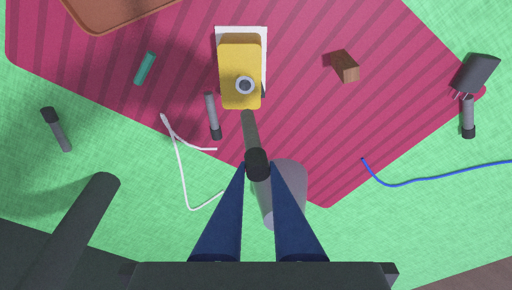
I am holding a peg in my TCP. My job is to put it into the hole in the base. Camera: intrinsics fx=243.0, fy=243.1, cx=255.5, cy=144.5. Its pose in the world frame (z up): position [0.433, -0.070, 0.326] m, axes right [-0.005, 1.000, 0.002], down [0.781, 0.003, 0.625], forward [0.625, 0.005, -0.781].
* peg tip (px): (247,114)
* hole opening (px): (244,85)
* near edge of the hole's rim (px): (245,79)
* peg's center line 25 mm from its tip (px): (250,129)
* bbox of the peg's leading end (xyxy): [240, 108, 253, 120]
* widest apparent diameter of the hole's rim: 12 px
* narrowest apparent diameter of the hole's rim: 11 px
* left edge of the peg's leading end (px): (240,114)
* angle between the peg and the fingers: 8.5°
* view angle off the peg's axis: 31.4°
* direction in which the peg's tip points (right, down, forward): [-0.13, -0.61, 0.78]
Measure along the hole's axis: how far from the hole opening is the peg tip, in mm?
Can't tell exactly at this size: roughly 44 to 74 mm. A closer look would settle it.
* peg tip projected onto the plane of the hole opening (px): (248,85)
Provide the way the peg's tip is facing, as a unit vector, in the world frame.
[0.01, -0.13, -0.99]
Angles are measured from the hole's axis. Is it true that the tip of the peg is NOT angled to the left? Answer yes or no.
no
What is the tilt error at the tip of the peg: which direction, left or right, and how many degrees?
Left, 7.3°
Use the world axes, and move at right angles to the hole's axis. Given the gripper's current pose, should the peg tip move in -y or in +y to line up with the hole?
-y
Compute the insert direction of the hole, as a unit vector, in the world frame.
[0.00, 0.00, -1.00]
